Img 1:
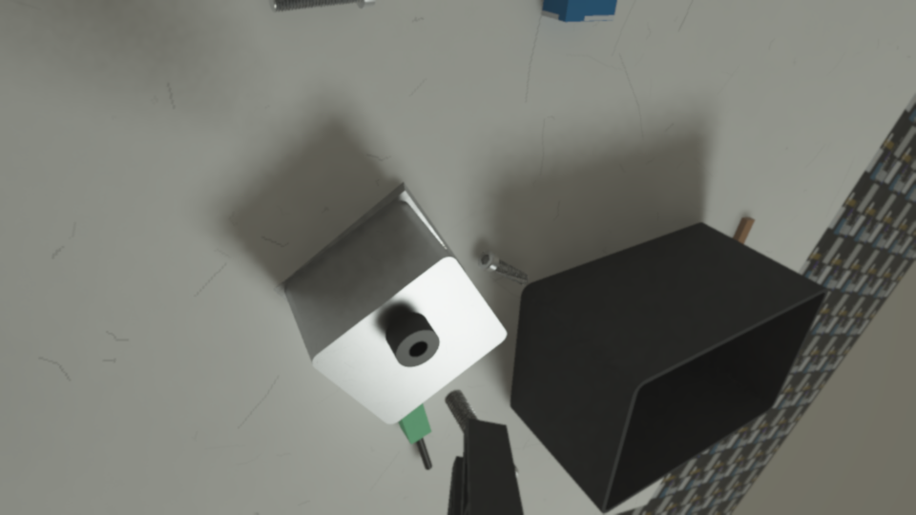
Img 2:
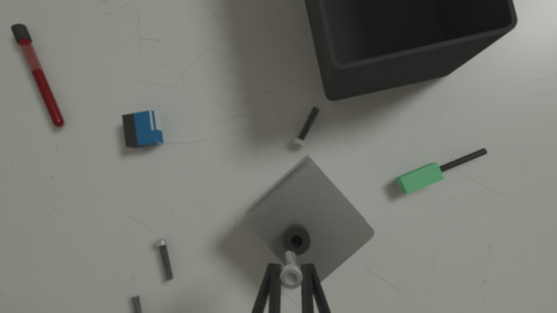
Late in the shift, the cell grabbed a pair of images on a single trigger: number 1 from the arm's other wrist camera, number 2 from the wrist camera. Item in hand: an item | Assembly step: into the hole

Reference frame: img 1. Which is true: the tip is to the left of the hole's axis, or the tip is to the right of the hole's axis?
Right

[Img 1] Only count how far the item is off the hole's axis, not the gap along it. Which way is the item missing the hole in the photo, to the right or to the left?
It's missing it to the right.

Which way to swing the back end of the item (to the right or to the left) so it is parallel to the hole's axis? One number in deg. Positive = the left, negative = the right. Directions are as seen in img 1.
-1

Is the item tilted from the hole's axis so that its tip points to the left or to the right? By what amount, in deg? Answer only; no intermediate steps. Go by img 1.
Right, 1 degree

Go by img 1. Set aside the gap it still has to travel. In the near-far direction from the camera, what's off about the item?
It's too near the camera.
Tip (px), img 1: (453,396)
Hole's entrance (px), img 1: (418,349)
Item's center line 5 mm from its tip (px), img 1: (460,408)
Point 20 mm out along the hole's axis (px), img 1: (444,392)
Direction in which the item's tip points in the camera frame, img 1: [-0.44, -0.56, 0.70]
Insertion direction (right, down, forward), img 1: [-0.45, -0.53, 0.72]
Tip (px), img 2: (289,256)
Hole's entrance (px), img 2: (296,241)
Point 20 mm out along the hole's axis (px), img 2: (297,251)
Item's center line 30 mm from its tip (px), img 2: (291,278)
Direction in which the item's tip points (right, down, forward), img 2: [0.01, -0.01, 1.00]
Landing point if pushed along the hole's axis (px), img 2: (289,242)
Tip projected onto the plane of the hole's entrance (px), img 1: (418,340)

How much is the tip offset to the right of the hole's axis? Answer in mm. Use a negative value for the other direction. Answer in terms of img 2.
-4
